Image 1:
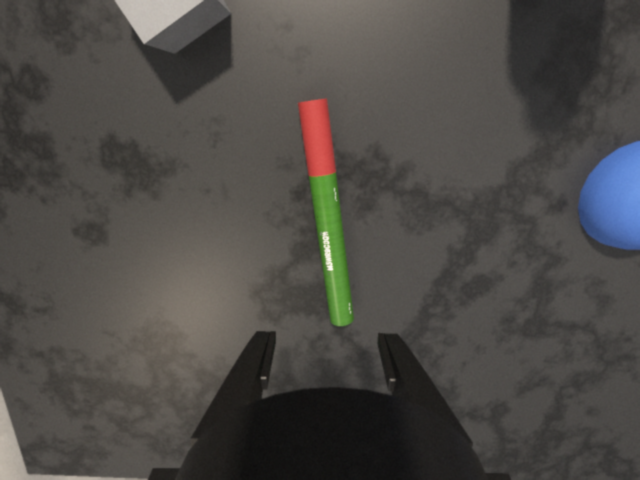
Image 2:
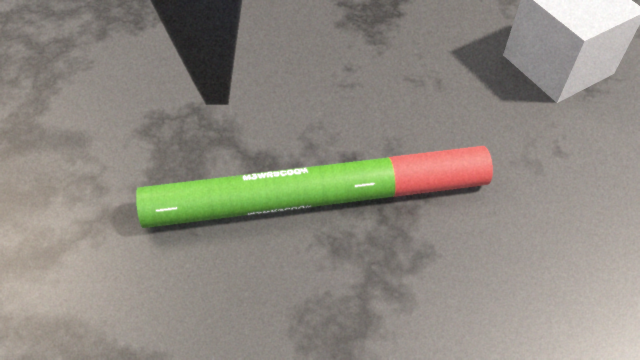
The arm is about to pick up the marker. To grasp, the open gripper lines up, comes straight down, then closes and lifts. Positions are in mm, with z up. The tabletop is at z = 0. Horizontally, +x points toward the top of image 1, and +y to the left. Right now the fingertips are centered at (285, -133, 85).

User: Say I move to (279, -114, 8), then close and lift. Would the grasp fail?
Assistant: Yes

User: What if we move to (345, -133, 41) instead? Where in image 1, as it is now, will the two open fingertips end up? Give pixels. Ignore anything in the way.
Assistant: (281, 182) and (371, 184)

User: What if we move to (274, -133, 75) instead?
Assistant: (279, 343) and (372, 344)

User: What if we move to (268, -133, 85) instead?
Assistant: (277, 368) and (375, 370)

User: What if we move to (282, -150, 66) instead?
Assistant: (314, 318) and (405, 319)

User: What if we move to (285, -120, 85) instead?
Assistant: (247, 335) and (348, 337)

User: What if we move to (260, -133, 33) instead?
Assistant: (287, 319) and (362, 321)

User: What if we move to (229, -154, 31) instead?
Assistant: (322, 360) and (393, 361)

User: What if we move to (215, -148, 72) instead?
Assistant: (311, 429) and (393, 430)
